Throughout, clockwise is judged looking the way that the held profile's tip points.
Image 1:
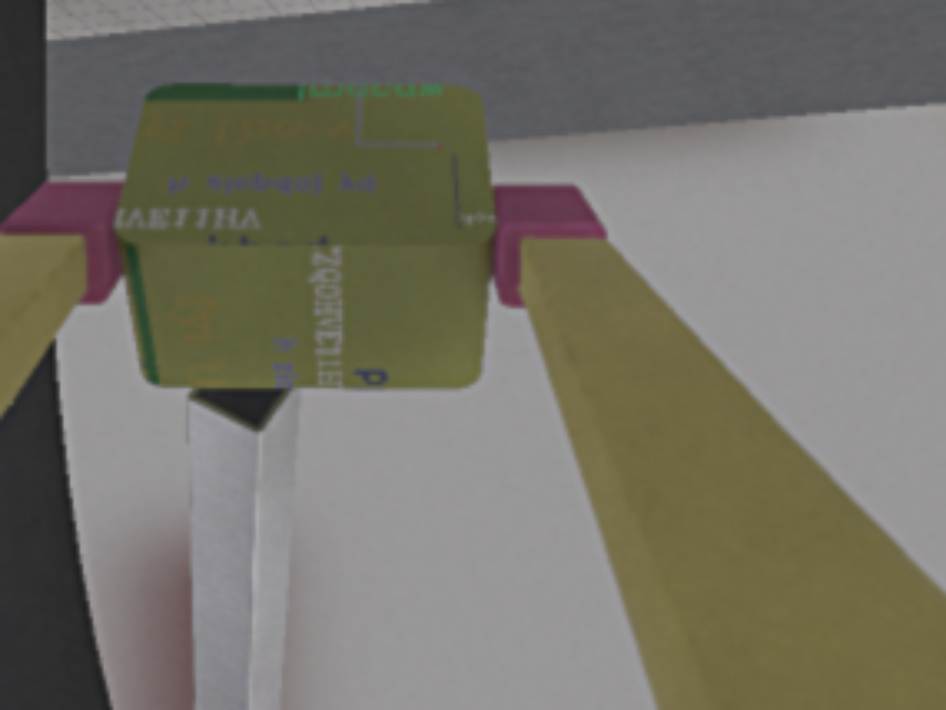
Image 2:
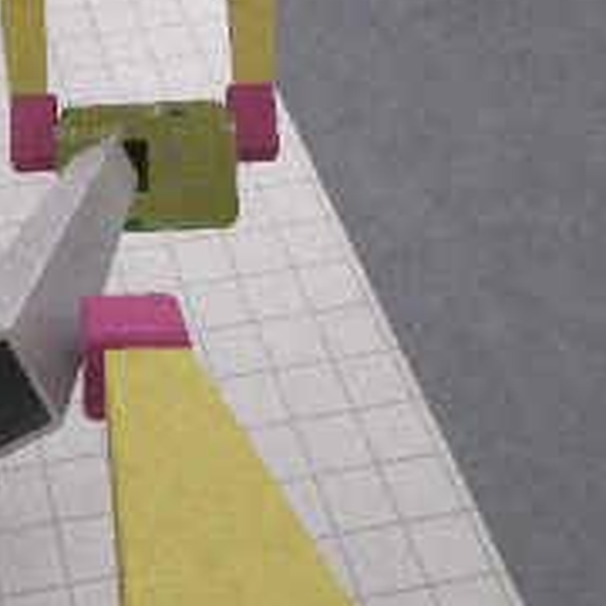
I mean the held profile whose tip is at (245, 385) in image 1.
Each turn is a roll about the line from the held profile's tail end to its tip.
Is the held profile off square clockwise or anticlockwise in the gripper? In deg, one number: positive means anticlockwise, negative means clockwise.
28.9
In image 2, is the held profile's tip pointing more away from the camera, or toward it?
away
